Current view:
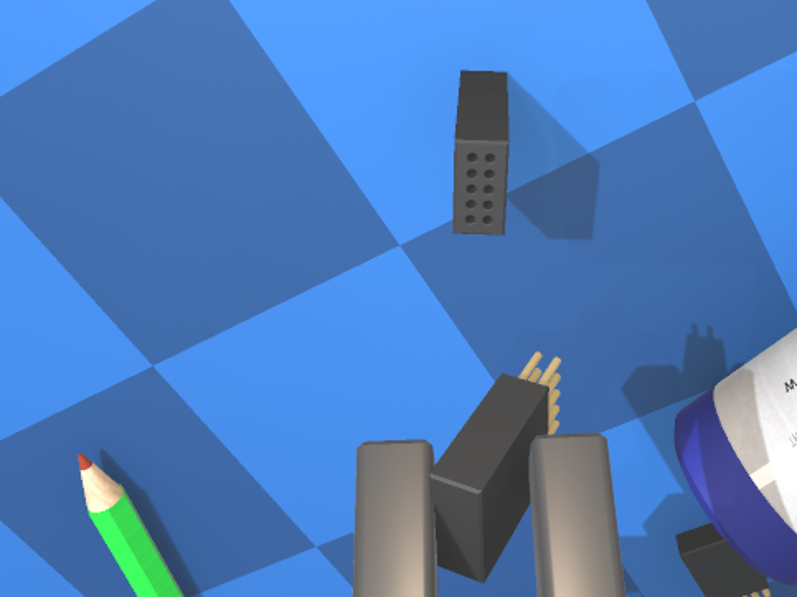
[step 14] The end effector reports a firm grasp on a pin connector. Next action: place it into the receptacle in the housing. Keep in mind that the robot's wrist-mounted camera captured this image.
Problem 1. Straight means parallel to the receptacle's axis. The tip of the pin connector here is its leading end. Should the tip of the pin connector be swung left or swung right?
It should be swung left.

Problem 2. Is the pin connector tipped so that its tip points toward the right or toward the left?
Its tip points toward the right.

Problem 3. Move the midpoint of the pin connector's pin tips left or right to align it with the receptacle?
Left

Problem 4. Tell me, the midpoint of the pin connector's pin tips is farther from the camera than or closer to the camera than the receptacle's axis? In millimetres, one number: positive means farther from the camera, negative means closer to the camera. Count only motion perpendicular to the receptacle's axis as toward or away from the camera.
14.7
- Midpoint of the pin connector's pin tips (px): (547, 389)
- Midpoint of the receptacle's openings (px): (480, 189)
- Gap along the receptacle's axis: 27.8 mm
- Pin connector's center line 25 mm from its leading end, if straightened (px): (559, 543)
